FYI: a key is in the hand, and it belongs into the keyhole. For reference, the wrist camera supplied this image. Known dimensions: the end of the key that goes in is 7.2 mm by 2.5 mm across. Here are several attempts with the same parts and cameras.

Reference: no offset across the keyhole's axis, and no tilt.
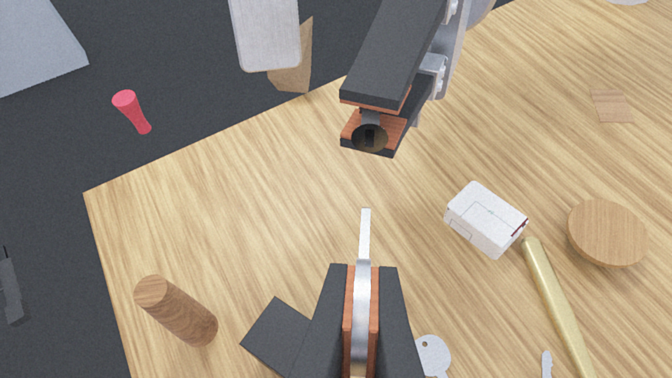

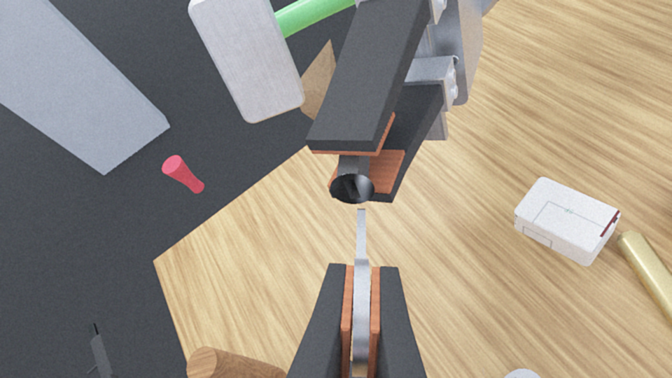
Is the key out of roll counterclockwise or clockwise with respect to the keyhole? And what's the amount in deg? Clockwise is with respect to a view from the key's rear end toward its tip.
clockwise, 16 deg
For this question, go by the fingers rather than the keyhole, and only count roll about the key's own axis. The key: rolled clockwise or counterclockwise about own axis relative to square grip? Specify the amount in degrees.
0 deg
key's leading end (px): [361, 210]

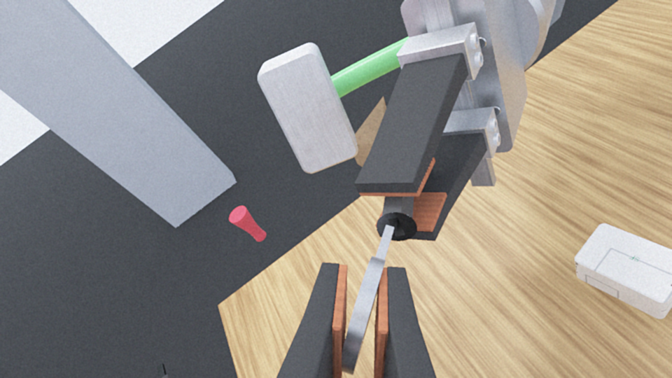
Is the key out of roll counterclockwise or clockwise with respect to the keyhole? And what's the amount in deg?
clockwise, 29 deg
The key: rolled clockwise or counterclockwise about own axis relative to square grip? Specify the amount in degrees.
clockwise, 7 deg
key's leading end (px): [389, 229]

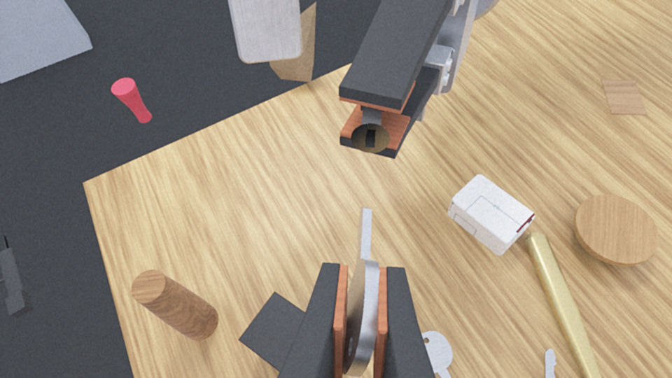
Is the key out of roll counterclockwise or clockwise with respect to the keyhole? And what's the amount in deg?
clockwise, 12 deg
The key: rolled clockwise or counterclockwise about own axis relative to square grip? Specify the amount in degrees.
clockwise, 12 deg
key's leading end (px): [365, 208]

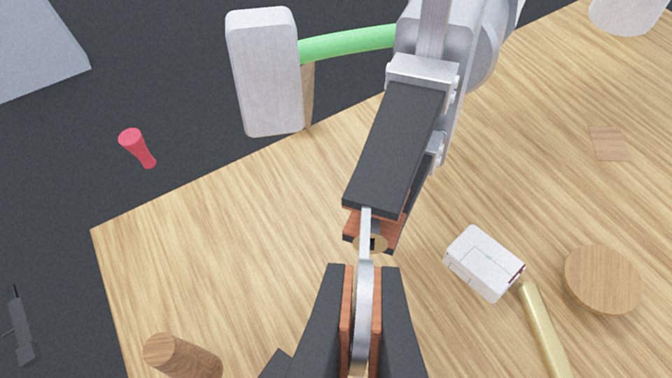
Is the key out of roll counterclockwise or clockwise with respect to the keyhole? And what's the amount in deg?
clockwise, 4 deg
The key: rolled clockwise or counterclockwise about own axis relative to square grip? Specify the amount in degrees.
clockwise, 4 deg
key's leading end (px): [365, 208]

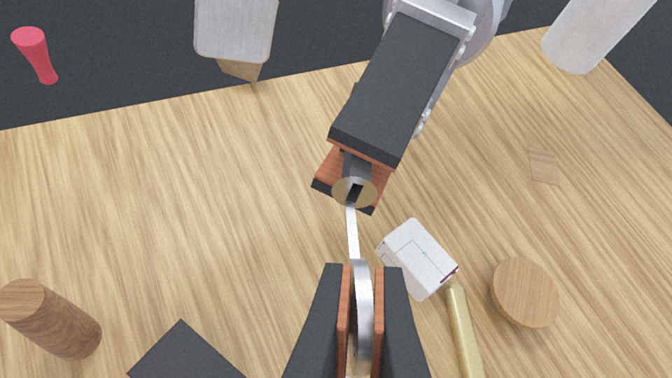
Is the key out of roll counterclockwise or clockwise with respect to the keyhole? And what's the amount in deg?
counterclockwise, 12 deg
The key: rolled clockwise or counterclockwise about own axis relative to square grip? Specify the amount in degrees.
clockwise, 4 deg
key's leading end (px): [348, 206]

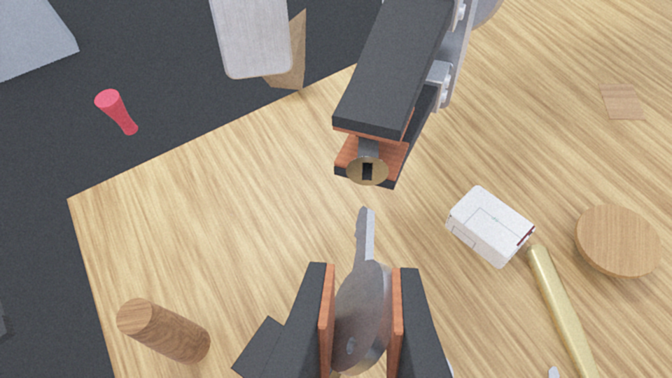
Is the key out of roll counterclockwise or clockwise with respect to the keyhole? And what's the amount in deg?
clockwise, 31 deg
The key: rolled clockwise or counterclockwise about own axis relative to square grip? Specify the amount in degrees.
clockwise, 31 deg
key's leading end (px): [364, 208]

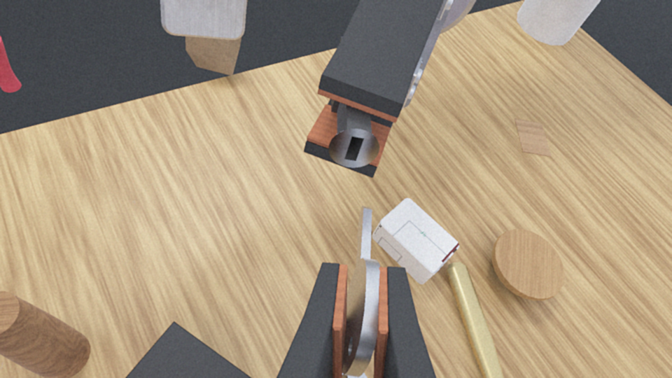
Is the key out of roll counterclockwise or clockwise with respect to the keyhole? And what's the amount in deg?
counterclockwise, 2 deg
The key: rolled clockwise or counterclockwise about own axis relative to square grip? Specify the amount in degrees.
clockwise, 13 deg
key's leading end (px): [365, 208]
